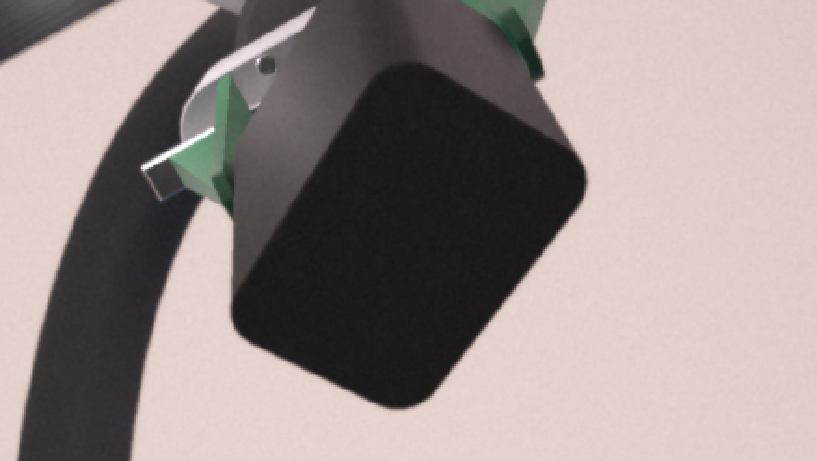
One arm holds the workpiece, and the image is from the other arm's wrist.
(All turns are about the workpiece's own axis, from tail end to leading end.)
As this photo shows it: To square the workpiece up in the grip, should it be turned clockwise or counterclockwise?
clockwise

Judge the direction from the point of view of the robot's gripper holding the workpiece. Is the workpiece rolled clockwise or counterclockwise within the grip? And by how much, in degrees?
clockwise, 31 degrees

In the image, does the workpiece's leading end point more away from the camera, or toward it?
toward

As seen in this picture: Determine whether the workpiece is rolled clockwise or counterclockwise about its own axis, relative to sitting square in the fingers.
counterclockwise
